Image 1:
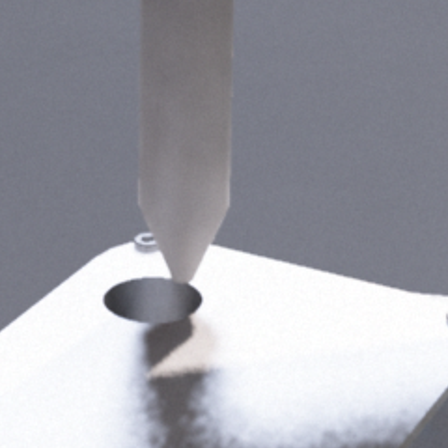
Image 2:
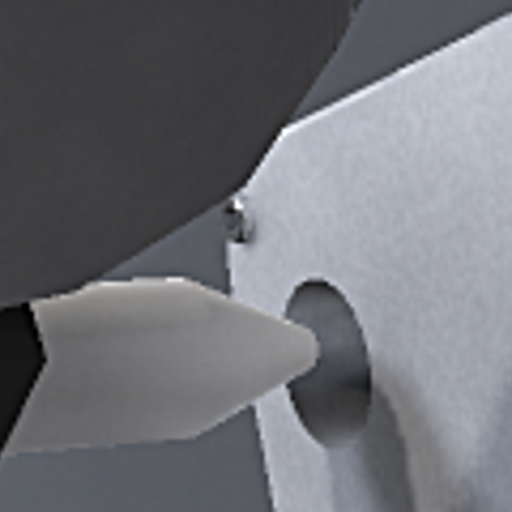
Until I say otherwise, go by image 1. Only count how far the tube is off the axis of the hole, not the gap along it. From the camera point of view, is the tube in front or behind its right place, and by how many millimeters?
In front, 0.6 mm
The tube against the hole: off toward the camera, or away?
toward the camera
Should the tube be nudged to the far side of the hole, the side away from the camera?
Yes
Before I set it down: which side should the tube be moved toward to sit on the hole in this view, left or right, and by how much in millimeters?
Left, 4.1 millimeters
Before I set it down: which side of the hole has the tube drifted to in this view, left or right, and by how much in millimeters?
Right, 4.1 millimeters
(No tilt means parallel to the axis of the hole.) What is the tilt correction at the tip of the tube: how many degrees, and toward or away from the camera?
6° away from the camera
